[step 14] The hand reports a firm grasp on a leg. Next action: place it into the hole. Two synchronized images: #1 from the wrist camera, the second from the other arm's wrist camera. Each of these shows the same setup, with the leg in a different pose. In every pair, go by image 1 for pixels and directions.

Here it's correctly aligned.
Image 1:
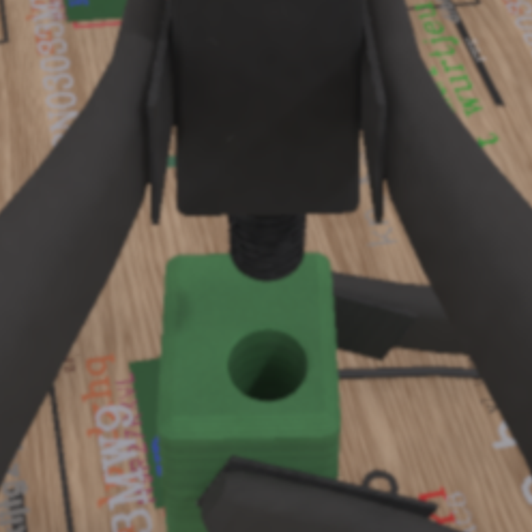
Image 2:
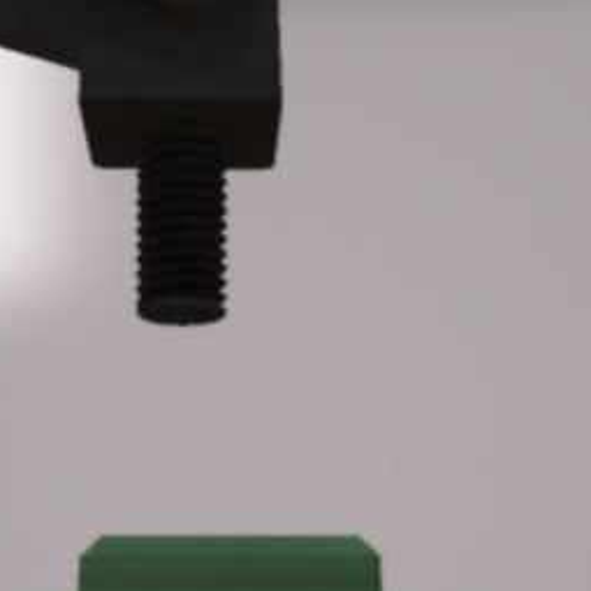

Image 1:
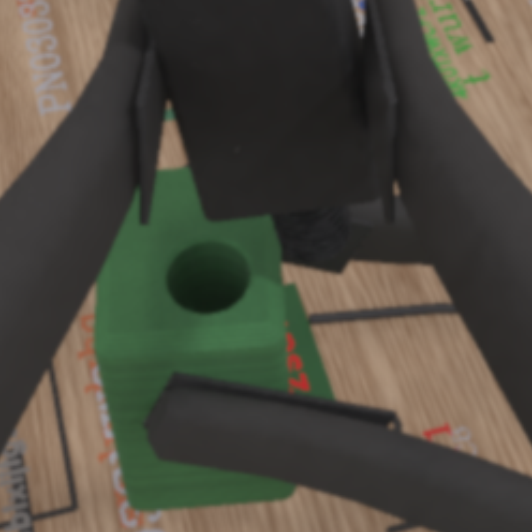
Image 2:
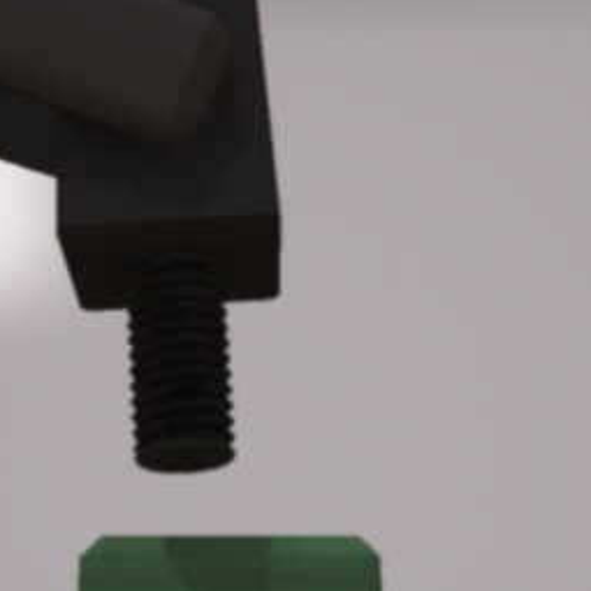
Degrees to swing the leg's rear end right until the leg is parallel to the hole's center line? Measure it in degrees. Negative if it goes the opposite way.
8
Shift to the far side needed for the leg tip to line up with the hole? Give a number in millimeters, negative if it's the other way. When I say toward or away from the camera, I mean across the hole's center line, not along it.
0
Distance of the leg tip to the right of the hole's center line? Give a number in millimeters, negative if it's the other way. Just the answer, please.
14
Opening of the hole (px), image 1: [208, 274]
